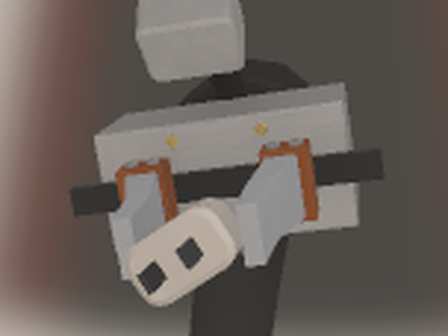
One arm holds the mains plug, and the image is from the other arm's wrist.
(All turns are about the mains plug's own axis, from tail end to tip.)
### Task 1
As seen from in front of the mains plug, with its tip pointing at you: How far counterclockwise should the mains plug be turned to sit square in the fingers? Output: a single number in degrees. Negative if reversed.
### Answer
-26
